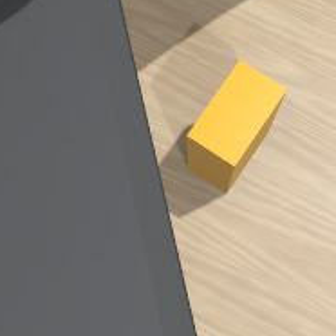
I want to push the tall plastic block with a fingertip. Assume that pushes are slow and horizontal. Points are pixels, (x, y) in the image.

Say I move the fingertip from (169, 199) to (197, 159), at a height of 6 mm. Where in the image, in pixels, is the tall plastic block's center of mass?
(232, 133)

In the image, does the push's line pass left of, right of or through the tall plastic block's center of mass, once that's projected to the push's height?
Left of it

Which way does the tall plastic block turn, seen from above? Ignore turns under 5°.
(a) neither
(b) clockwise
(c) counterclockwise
b
